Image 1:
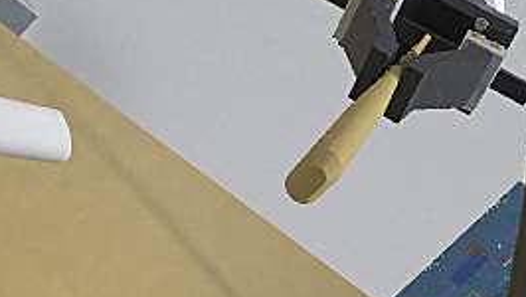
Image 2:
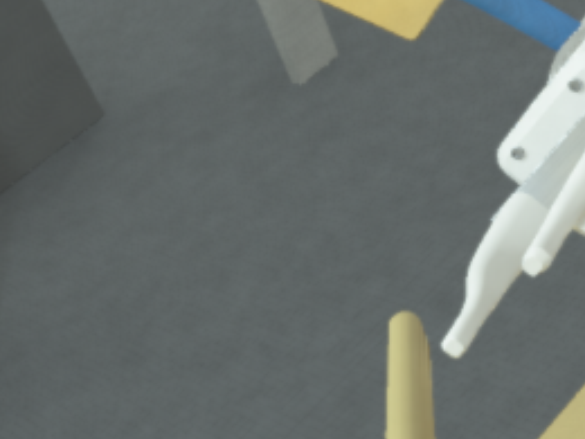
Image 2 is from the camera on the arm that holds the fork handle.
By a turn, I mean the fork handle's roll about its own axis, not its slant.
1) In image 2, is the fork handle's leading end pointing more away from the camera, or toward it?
Away

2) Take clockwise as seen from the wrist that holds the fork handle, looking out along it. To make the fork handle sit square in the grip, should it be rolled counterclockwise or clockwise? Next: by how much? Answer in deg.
Clockwise, 19°
